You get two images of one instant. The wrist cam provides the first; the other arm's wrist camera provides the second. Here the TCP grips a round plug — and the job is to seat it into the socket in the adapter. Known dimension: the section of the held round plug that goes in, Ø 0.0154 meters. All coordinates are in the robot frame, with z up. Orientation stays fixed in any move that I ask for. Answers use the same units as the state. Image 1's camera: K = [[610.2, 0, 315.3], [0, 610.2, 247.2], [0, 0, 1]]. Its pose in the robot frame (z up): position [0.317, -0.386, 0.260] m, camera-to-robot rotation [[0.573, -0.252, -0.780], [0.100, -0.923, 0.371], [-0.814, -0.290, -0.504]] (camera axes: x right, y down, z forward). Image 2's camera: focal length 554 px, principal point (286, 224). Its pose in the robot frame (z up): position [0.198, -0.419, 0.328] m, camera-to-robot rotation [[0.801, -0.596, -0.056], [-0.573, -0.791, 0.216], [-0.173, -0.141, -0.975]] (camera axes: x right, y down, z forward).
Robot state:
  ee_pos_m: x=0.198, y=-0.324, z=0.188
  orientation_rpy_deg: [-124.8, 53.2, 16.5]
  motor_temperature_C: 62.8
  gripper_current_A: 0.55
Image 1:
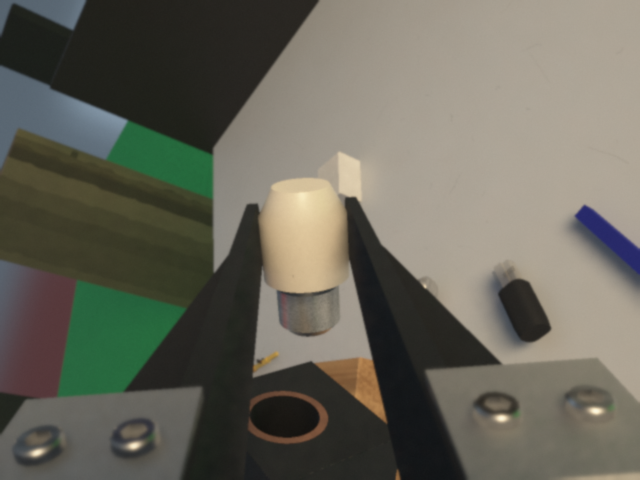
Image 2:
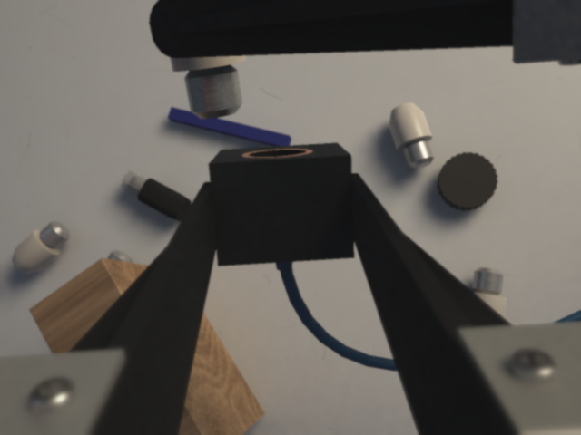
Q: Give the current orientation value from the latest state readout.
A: [-124.8, 53.2, 16.5]
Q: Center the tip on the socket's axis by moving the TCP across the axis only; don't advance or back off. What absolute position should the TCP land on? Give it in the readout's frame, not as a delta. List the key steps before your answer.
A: Now at x=0.198, y=-0.324, z=0.188
Move by x=0.013, y=-0.016, z=0.013
x: 0.198 + 0.013 = 0.211
y: -0.324 - 0.016 = -0.340
z: 0.188 + 0.013 = 0.201
=> x=0.211, y=-0.340, z=0.201
